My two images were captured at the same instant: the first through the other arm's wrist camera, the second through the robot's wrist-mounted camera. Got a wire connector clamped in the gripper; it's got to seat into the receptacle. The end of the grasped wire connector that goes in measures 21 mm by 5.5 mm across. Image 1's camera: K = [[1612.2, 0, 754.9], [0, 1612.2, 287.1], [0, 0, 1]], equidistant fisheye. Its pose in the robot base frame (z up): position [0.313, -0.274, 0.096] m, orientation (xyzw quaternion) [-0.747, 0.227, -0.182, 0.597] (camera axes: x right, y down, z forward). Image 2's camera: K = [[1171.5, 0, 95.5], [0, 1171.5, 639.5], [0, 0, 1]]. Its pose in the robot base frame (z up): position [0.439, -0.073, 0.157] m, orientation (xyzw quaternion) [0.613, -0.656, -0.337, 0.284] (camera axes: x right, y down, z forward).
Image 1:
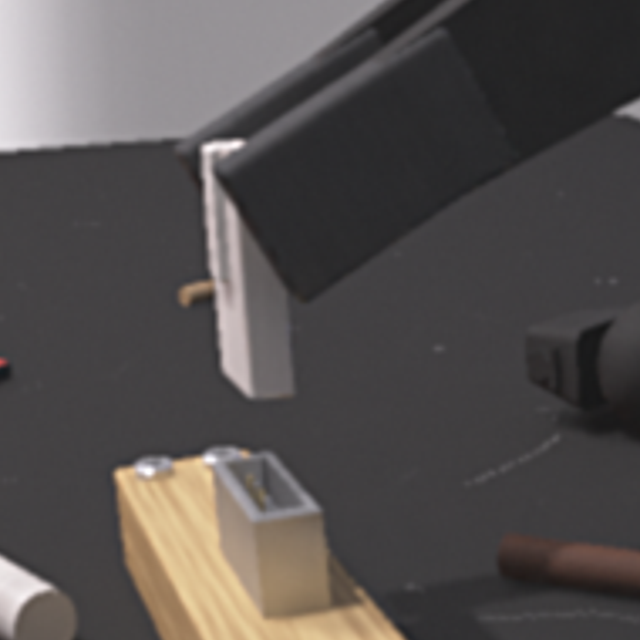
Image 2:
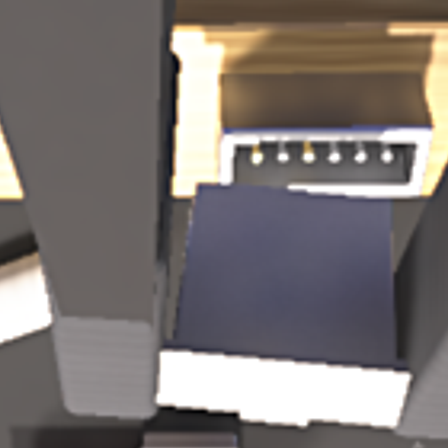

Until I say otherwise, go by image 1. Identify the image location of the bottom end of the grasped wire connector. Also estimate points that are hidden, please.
[257, 383]
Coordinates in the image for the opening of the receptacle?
[263, 483]
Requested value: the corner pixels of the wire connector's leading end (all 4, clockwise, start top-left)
[223, 373], [263, 368], [295, 395], [251, 400]
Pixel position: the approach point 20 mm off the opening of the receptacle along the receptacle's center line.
[250, 327]
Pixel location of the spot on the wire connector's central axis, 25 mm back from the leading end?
[241, 184]
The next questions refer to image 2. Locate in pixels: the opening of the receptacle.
[322, 164]
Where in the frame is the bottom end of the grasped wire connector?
[289, 209]
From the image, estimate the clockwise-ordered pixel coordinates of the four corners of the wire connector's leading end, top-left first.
[195, 178], [392, 194], [381, 240], [191, 224]
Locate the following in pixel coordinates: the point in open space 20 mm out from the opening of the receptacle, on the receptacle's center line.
[337, 267]
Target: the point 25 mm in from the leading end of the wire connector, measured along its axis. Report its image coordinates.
[281, 355]
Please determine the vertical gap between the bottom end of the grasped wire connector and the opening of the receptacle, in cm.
1.15 cm
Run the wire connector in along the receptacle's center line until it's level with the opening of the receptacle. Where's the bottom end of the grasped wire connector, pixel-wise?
[283, 153]
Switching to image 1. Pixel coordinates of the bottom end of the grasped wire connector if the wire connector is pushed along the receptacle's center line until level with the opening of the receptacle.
[265, 470]
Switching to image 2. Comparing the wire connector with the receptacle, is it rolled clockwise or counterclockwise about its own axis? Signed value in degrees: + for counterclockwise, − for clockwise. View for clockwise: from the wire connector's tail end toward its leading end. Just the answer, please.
-3
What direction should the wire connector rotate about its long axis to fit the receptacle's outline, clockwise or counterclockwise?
counterclockwise
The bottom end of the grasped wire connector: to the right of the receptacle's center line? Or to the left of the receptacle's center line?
left
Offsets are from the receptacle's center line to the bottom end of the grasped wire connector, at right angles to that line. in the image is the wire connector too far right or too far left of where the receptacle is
too far left
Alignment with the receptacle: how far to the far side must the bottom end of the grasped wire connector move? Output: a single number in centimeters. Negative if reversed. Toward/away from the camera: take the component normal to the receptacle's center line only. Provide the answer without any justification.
0.24
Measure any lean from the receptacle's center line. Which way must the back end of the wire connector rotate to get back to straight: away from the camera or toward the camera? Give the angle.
Away from the camera, 2°
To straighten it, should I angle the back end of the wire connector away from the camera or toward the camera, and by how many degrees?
Away from the camera, 2 degrees
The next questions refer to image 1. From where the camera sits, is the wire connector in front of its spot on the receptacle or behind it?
behind
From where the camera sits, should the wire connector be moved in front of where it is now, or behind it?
in front
